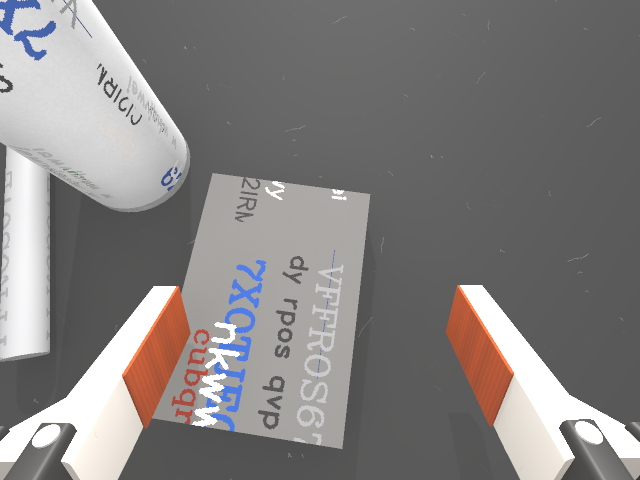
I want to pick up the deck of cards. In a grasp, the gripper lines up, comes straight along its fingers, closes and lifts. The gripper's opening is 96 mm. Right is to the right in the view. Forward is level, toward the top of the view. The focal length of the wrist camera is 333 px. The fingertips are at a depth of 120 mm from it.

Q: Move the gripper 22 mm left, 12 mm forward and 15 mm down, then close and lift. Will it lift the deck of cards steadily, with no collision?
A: Yes

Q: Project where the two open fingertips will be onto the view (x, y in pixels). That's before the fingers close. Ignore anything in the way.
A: (148, 283) and (380, 282)

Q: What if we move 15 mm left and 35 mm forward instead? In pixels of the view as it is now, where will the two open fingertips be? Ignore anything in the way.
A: (158, 217) and (403, 217)
